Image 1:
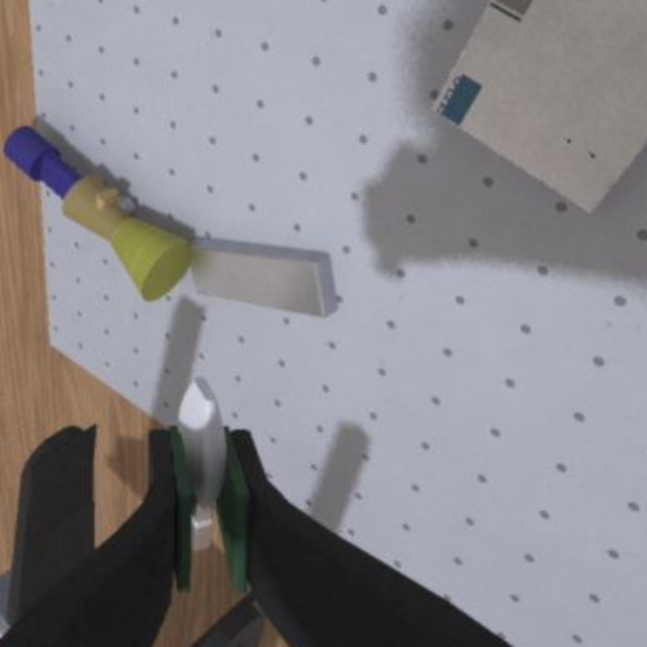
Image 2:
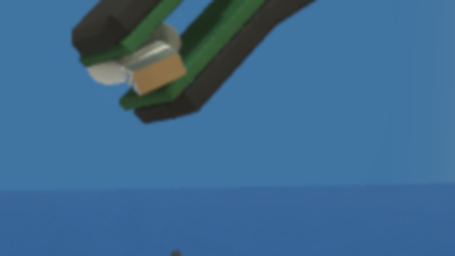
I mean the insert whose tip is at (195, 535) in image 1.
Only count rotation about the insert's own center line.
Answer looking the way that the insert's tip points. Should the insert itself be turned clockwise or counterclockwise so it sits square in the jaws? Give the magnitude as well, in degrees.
18 deg clockwise
